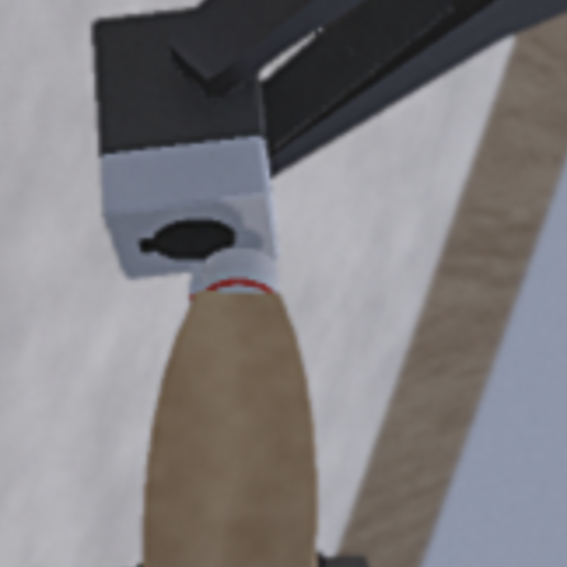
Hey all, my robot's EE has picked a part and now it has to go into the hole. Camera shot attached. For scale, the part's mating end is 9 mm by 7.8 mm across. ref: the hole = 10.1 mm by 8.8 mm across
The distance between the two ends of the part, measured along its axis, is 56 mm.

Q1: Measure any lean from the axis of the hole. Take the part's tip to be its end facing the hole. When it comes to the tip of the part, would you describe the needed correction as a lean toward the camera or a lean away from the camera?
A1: Toward
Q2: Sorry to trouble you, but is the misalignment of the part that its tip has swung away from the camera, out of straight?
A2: Yes
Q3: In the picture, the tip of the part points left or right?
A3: right
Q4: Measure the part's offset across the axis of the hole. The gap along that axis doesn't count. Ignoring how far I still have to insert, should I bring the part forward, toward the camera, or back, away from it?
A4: I should bring it forward.
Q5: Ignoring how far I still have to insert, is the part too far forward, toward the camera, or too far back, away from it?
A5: It's too far back.
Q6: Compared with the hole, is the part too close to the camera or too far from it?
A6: Too far
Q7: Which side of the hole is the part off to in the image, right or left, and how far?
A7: Right, 5 mm
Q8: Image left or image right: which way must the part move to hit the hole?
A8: Image left
